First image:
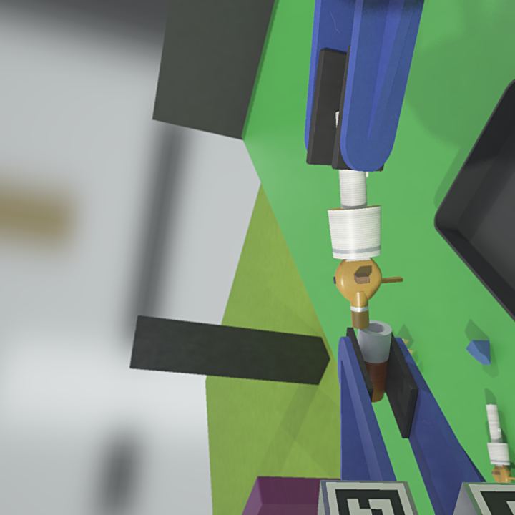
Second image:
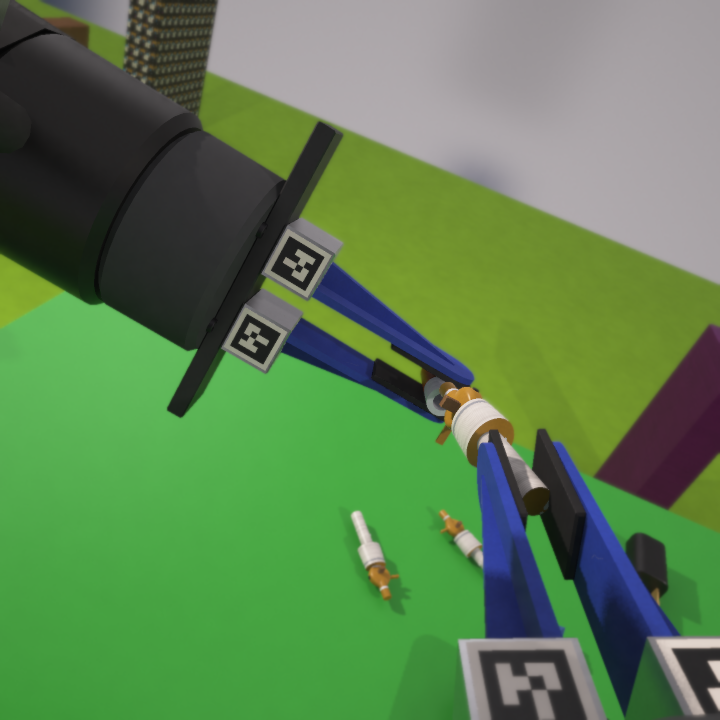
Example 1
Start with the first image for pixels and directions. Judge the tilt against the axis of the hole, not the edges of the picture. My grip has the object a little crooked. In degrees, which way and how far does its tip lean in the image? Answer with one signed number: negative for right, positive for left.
-8°

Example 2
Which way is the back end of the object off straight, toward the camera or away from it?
Away from the camera, by 8°.

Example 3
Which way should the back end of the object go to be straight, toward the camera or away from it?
Toward the camera, by 8°.

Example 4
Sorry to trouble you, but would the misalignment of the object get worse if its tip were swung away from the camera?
No

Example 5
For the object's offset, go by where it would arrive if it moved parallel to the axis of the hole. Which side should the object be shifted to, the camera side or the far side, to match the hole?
The far side, 2.8 mm.

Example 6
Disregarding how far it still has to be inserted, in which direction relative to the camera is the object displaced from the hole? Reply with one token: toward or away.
toward

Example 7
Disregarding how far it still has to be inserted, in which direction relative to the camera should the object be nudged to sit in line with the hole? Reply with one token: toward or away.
away

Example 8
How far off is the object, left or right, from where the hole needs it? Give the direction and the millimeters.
4.2 mm left

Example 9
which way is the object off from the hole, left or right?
left
